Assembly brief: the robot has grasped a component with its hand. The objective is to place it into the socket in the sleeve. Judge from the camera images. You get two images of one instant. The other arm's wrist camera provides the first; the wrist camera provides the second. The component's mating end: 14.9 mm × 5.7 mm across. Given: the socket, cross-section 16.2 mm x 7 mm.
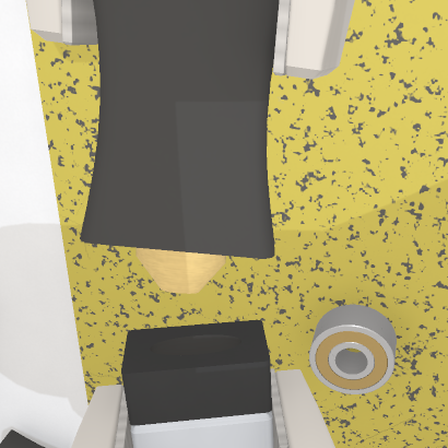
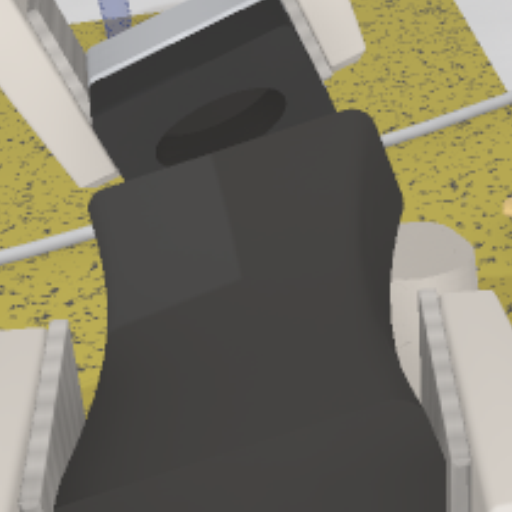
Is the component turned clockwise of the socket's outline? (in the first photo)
Yes.

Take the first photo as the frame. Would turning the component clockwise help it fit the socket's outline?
No.

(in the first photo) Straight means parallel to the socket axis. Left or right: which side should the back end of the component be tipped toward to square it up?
Left

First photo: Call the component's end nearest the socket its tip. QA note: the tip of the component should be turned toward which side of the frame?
Right

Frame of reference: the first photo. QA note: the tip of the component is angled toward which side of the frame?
Left

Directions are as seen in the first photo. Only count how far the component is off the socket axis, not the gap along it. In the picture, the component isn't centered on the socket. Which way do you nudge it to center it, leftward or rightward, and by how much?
Rightward, 1.8 mm

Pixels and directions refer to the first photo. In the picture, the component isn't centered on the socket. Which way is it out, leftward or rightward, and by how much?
Leftward, 1.8 mm

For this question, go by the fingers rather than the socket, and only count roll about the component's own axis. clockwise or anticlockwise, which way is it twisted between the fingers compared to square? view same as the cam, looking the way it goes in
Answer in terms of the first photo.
anticlockwise
